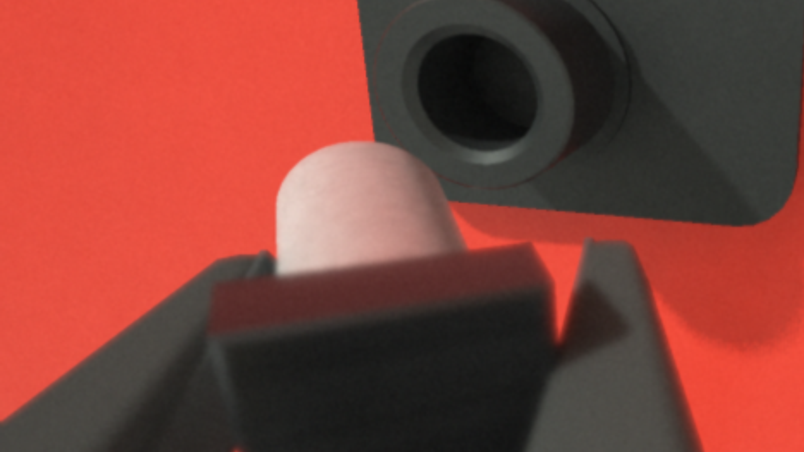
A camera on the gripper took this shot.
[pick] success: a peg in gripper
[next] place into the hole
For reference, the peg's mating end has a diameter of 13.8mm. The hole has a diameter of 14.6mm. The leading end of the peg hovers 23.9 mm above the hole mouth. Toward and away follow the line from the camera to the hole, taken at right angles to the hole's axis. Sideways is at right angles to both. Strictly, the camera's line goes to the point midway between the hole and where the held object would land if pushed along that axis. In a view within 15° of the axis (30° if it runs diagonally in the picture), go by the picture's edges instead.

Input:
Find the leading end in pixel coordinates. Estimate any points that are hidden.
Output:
(365, 209)
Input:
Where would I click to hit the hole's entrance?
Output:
(473, 95)
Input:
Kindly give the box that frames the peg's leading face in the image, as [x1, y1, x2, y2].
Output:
[276, 141, 445, 273]
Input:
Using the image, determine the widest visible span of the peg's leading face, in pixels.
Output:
168 px
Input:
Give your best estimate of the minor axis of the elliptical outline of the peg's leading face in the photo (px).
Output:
132 px
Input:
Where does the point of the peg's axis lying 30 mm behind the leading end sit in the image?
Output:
(402, 366)
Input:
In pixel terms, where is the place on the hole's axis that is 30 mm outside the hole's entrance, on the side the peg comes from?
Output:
(312, 155)
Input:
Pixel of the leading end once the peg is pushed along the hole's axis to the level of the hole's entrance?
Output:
(478, 151)
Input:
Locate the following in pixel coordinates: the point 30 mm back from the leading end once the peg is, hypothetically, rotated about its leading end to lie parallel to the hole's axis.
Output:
(80, 356)
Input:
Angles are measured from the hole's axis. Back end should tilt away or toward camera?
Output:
away
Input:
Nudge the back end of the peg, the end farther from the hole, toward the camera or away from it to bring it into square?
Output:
Away from it
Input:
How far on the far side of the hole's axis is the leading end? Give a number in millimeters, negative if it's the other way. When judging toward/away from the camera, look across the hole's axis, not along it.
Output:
3.2
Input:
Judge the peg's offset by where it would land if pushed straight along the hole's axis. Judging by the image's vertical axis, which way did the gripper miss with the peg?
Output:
Down
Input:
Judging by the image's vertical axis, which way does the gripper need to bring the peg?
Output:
Up
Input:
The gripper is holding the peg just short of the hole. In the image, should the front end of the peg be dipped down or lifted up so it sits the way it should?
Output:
down
